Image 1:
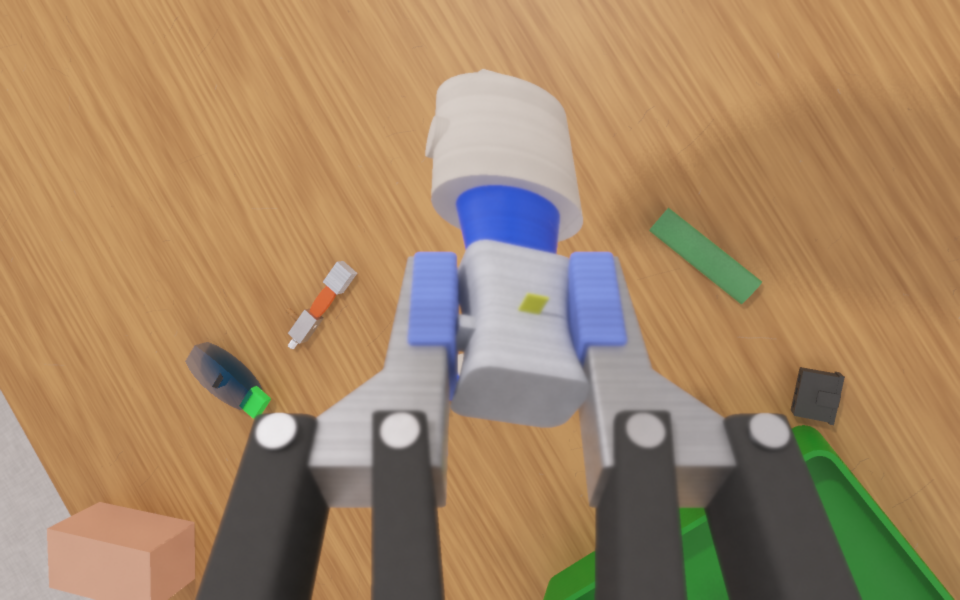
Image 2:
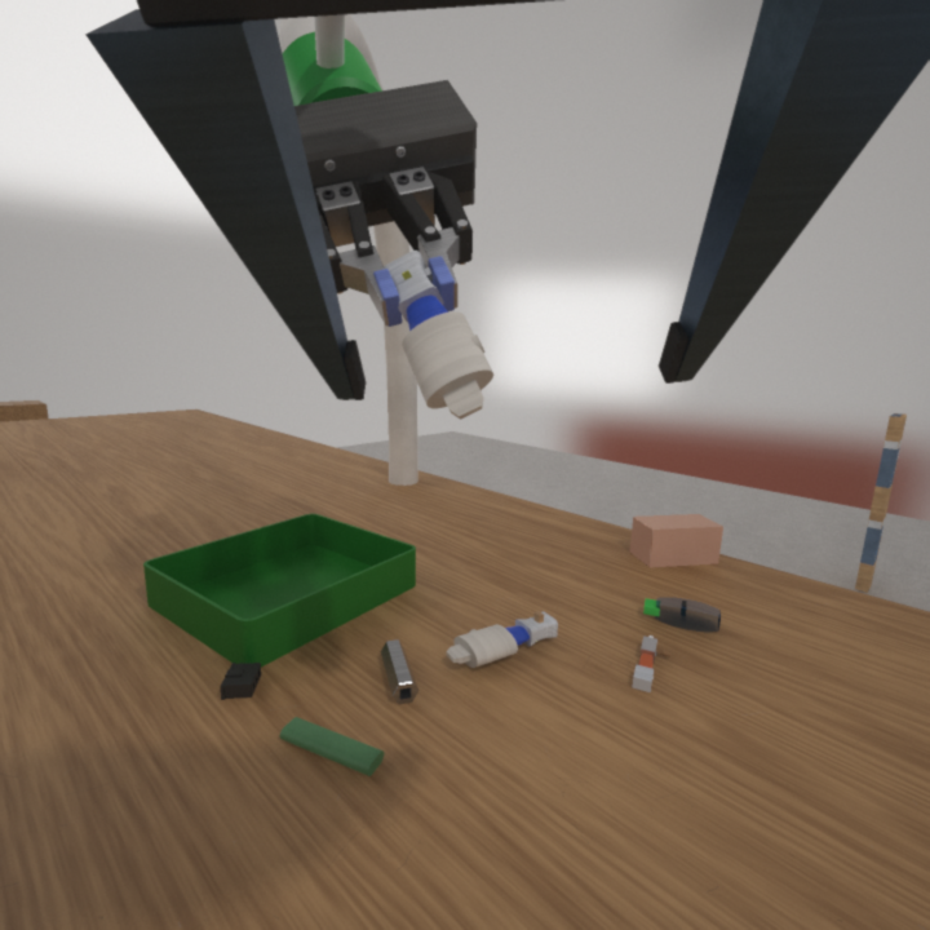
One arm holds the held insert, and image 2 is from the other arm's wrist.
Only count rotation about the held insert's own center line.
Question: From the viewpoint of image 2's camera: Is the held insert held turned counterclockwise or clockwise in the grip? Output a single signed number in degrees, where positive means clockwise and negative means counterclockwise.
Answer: -18
